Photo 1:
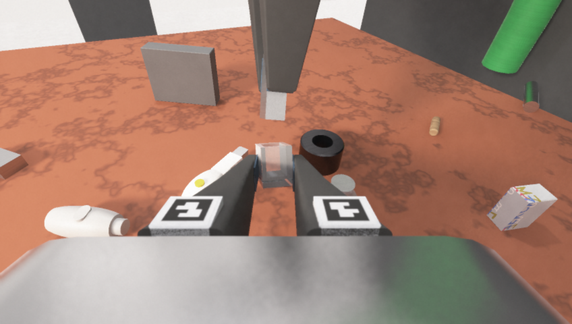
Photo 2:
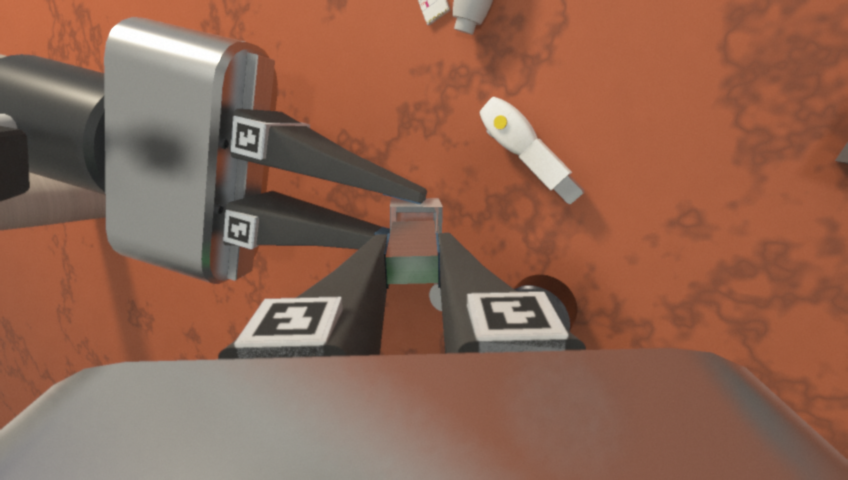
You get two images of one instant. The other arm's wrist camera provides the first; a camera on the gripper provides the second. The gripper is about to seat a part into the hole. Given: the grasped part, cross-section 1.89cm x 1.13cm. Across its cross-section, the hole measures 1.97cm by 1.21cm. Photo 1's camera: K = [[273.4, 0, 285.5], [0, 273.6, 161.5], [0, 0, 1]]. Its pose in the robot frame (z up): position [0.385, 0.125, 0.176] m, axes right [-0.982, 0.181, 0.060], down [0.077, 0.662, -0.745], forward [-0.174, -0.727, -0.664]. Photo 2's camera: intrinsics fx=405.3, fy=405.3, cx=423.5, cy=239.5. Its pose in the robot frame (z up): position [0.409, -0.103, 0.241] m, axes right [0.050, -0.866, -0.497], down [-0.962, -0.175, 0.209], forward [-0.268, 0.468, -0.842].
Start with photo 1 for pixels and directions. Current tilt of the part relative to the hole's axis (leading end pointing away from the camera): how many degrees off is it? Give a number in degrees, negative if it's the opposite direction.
1
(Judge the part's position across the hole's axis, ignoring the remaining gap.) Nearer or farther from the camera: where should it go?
farther
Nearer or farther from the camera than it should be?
nearer
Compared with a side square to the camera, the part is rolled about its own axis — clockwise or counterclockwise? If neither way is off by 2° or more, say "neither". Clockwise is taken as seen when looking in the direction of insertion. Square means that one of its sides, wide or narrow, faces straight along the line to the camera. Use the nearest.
counterclockwise
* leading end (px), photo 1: [271, 119]
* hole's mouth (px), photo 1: [272, 144]
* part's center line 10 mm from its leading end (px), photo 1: [272, 102]
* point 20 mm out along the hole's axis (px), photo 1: [270, 111]
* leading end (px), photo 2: [413, 232]
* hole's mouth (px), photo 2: [416, 224]
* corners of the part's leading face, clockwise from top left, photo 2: [392, 221], [434, 220], [434, 243], [393, 244]
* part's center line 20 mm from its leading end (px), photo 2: [413, 250]
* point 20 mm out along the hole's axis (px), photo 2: [417, 235]
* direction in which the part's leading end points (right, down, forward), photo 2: [-0.01, -0.38, 0.92]
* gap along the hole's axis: 15 mm
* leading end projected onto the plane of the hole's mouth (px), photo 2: [412, 224]
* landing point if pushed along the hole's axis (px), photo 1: [273, 144]
